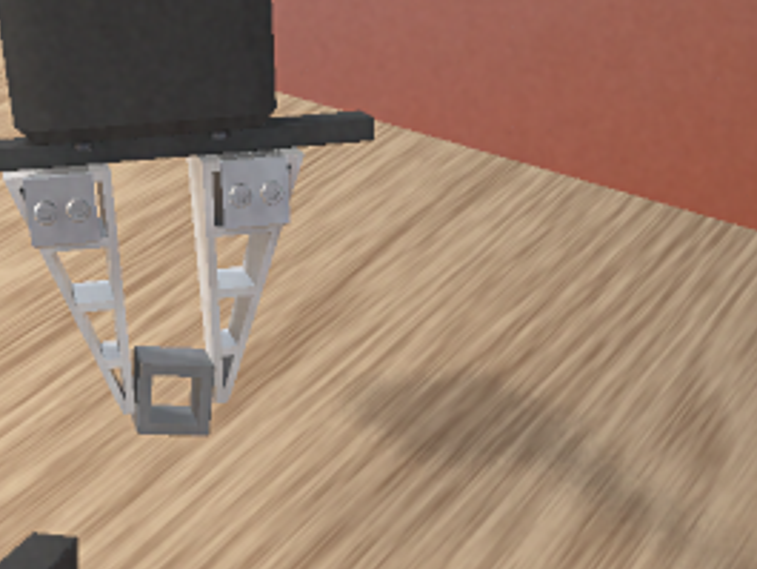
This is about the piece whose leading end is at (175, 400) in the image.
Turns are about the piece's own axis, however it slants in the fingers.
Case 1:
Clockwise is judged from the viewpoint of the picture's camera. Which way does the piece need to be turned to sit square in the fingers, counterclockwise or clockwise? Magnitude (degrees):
9 deg counterclockwise
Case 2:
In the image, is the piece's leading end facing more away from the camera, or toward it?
toward
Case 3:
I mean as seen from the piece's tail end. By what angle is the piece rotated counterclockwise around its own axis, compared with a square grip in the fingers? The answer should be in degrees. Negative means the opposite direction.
9
